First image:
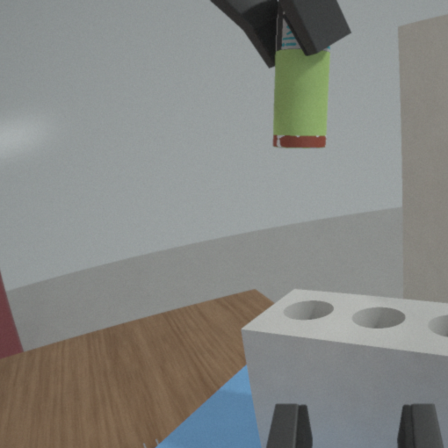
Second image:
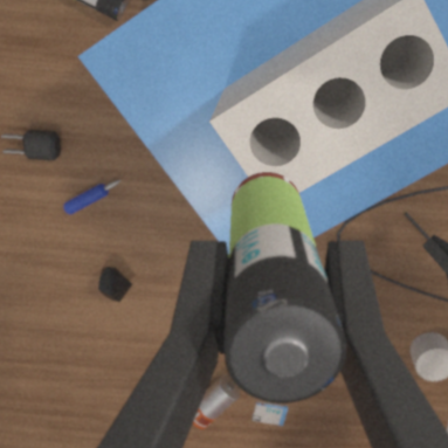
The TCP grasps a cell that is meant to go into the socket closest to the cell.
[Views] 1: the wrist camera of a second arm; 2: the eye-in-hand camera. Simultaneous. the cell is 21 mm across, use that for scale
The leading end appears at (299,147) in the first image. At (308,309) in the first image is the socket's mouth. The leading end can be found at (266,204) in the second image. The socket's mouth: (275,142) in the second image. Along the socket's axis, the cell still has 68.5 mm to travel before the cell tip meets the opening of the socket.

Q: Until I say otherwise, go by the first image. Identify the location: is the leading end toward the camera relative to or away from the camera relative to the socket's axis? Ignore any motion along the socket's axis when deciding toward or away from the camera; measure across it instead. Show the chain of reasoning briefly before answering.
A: The first image: leading end at (299,147), socket at (308,309)
The second image: leading end at (266,204), socket at (275,142)
Let g be the gap along the axis, d the offset away from the first image's camera, and s the offset to the right in the first image
s ≈ 1.1 mm
In the first image it looks 64.9 mm out along the axis: 0.93 g + 0.37 d = 64.9
In the second image it looks -2.5 mm across the axis (right is positive): -0.87 d + 0.5 s = -2.5
Solving: g = 68.4 mm, d = 3.5 mm
Final answer: away

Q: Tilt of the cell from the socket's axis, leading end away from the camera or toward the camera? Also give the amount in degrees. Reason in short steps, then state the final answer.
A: If it were straight, the cell would be seen about 88° from end-on
It's seen about 86° from end-on
Its back end leans 88 - 86 = 2° toward the camera, so its leading end points away from the camera
Final answer: away, 2°

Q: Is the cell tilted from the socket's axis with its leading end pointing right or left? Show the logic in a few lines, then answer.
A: Leading end at (299,147)
30 mm back along its center line: (302,73)
If it were straight, that would be at (295,73)
The difference has a component of 6.7 px right
At about 2.58 px/mm, that's 6.7 / 2.58 = 2.6 mm
Its back end leans asin(2.6 / 30) = 5° that way, so its leading end points left
Final answer: left

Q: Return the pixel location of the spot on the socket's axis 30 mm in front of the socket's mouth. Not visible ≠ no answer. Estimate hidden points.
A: (303,241)

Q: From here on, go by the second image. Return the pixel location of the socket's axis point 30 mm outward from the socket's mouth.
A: (274,167)

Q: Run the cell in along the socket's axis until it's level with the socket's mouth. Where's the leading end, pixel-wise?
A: (269,136)

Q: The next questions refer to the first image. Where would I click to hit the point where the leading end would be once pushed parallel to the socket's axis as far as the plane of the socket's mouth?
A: (310,306)

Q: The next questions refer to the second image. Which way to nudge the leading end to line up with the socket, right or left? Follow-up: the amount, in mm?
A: right, 2.5 mm

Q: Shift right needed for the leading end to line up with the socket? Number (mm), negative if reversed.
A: 2.5
